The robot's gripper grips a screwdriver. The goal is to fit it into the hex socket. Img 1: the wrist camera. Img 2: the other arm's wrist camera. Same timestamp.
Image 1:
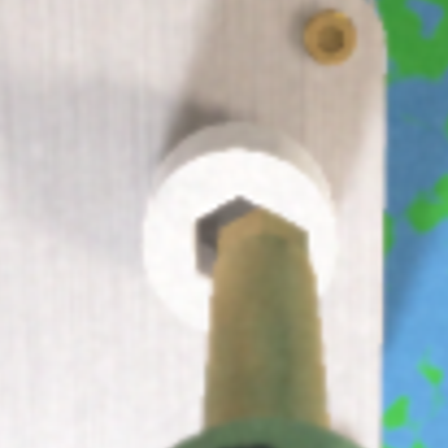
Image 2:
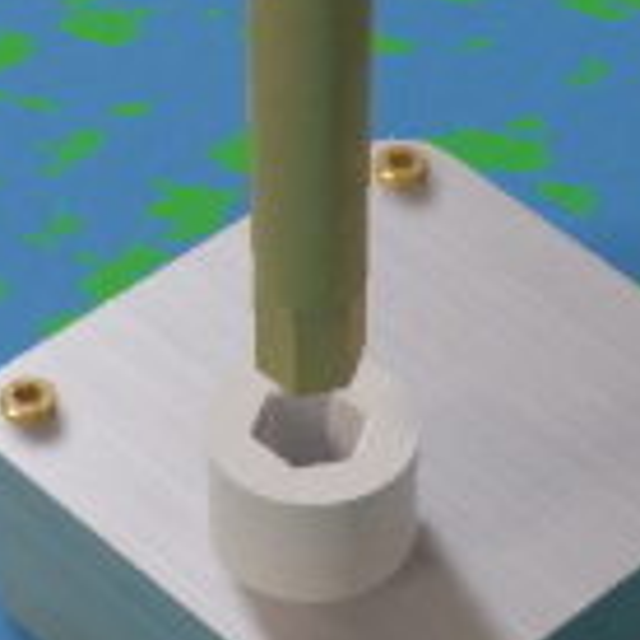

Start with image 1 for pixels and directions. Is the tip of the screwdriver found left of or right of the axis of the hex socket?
Right
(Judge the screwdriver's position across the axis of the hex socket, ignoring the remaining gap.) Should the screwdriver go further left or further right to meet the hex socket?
left
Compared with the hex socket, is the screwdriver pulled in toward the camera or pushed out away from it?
Pulled in
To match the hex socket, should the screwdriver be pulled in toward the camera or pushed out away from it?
Pushed out
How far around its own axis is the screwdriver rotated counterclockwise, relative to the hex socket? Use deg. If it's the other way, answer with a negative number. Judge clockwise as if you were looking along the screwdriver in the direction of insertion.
0
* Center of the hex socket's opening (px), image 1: [240, 246]
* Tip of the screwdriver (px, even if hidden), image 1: [263, 253]
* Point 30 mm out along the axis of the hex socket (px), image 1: [237, 346]
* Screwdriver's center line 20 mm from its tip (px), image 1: [264, 321]
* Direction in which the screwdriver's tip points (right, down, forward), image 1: [-0.10, -0.41, 0.91]
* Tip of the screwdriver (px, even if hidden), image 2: [310, 364]
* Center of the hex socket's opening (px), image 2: [311, 424]
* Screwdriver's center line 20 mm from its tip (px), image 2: [310, 173]
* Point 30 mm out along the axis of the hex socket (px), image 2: [311, 146]
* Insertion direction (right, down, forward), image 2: [-0.05, 0.63, 0.77]
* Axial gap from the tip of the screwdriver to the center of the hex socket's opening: 10 mm
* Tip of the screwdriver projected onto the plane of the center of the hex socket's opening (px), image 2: [310, 451]
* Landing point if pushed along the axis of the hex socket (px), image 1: [263, 223]
